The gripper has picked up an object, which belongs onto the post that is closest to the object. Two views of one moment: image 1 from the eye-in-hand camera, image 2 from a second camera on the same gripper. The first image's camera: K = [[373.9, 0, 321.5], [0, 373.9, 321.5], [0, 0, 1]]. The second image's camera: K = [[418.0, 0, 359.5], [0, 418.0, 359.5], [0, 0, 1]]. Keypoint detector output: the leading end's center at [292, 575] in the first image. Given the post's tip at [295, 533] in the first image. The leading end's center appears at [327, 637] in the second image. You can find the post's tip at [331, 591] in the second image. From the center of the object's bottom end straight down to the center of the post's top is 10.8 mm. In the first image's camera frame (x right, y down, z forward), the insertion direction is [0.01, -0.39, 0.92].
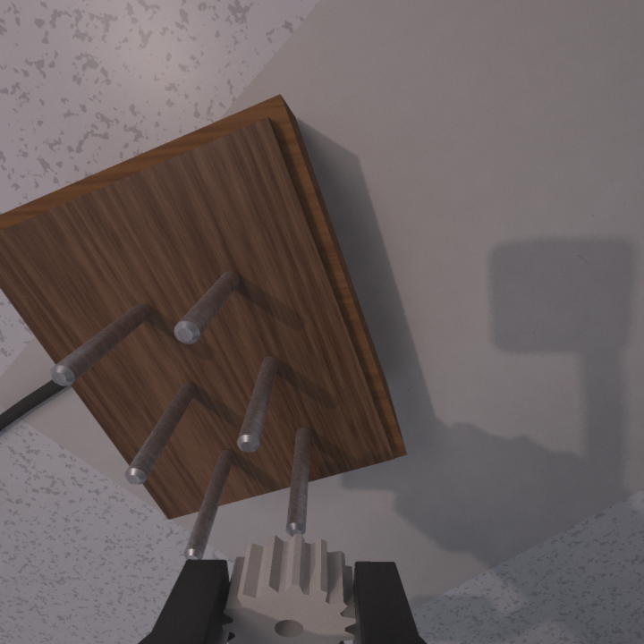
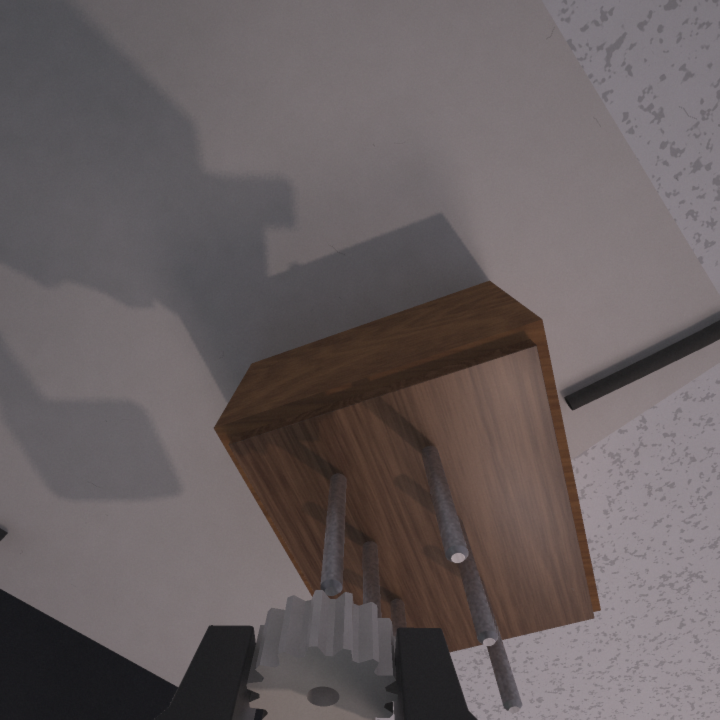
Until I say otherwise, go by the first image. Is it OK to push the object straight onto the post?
Yes. It's lined up and straight, so push it straight on.
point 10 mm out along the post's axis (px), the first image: [292, 572]
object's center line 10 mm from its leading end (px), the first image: [289, 624]
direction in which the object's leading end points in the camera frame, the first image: [0.00, -0.39, 0.92]
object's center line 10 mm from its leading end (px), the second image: [323, 691]
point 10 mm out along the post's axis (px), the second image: [328, 634]
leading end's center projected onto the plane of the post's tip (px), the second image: [330, 591]
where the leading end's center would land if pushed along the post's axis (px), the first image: [296, 533]
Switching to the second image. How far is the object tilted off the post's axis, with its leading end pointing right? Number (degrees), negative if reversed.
0.4
